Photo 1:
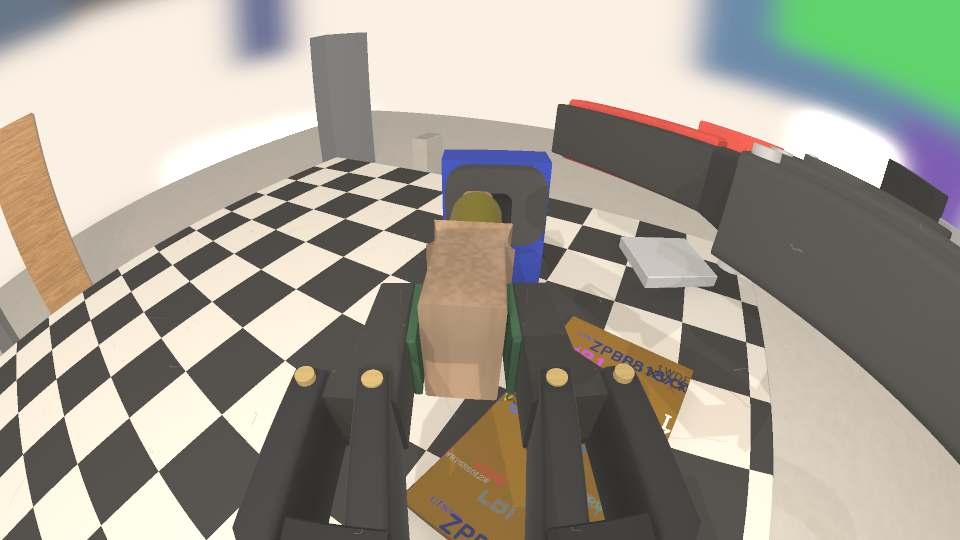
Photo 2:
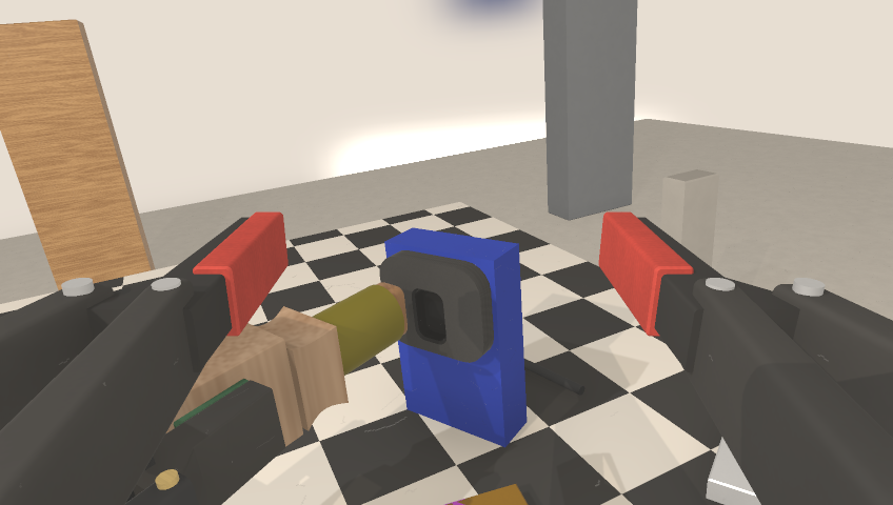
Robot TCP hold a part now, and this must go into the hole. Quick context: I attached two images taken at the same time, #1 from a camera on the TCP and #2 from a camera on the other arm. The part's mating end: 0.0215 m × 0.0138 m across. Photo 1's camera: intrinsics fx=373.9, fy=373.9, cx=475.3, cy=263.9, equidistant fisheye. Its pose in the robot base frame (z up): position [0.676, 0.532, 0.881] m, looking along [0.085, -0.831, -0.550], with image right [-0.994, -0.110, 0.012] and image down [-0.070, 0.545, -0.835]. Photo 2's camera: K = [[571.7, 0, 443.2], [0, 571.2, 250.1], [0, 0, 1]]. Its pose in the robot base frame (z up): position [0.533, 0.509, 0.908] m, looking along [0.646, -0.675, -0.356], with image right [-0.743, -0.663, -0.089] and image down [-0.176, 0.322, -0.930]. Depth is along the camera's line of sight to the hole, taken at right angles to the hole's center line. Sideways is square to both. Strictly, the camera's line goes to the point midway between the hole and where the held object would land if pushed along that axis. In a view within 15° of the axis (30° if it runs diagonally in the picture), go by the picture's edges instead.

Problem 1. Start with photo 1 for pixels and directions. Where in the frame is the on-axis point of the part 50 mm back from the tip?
(470, 272)
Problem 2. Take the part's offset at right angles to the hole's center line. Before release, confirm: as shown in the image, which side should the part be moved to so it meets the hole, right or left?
Right
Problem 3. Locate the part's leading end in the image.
(477, 211)
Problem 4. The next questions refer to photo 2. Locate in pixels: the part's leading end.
(393, 307)
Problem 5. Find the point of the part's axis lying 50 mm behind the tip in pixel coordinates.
(293, 367)
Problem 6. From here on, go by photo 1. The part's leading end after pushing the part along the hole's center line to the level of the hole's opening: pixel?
(477, 202)
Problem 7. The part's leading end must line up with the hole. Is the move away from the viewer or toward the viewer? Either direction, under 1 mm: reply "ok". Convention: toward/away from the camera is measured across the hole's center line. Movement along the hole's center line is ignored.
Away
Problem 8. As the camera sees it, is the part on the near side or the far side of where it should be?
the near side
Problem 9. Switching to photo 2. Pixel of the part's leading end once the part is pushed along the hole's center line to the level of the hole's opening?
(410, 296)
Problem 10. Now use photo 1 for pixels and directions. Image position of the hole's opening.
(494, 215)
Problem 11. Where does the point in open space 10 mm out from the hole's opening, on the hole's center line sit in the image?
(495, 224)
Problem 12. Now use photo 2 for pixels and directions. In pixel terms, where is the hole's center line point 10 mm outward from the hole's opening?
(413, 327)
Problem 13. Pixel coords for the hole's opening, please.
(429, 316)
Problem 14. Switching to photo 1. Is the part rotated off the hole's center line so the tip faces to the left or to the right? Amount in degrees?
Right, 3°
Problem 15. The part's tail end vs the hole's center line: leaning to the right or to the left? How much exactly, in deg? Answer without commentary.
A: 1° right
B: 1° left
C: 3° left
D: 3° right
C
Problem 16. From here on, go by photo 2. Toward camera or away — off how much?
2.9 mm away from the camera.
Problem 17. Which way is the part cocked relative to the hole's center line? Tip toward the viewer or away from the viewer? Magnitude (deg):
Toward, 2°
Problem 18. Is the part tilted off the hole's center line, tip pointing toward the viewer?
Yes
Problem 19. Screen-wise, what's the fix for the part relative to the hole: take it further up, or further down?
Take it further down on the screen.
